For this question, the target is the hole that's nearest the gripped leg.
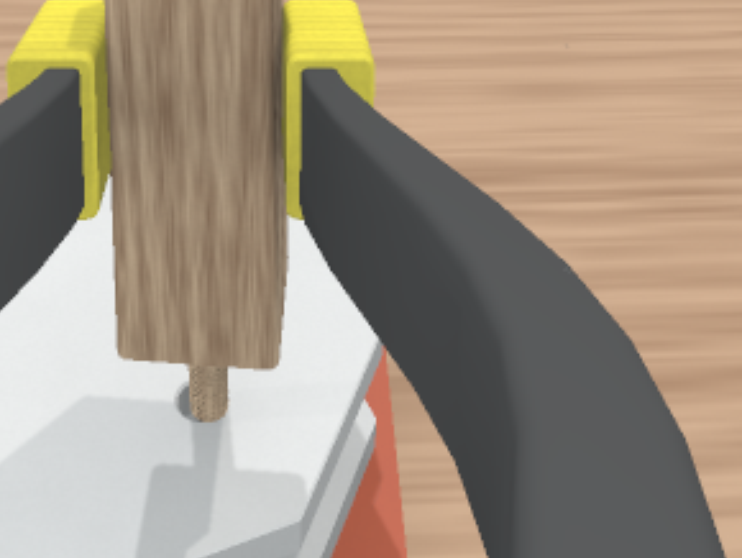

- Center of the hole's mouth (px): [201, 399]
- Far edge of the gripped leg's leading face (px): [208, 391]
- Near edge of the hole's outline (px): [201, 419]
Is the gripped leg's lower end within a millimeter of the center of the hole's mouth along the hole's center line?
Yes
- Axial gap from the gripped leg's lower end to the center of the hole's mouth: 0 mm
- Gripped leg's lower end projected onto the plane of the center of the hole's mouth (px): [209, 407]
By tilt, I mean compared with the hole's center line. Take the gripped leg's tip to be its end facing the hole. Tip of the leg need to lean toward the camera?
Yes
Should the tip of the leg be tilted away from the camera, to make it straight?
No
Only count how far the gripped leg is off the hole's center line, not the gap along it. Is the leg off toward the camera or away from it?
toward
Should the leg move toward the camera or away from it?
away
